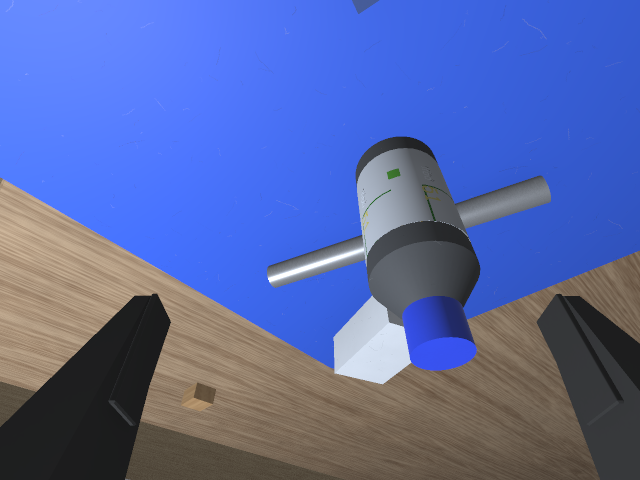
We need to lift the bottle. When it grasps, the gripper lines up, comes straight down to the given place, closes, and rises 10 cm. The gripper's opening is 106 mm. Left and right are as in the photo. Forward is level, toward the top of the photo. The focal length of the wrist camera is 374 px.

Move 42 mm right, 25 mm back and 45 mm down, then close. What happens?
The fingers miss it, and close on air.

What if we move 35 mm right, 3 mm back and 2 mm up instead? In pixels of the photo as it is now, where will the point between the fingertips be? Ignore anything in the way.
(479, 321)

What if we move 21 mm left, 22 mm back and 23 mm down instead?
(288, 291)
